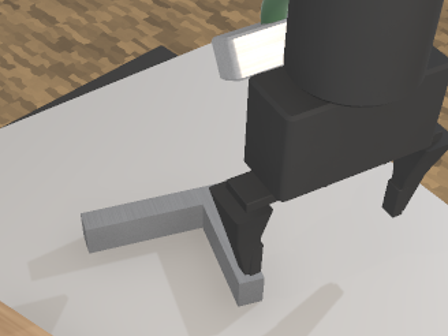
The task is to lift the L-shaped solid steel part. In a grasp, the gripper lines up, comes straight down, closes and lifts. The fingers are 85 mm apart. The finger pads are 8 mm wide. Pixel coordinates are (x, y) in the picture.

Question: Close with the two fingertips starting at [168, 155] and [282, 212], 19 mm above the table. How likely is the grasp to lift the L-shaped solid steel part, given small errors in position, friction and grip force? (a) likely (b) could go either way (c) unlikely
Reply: c
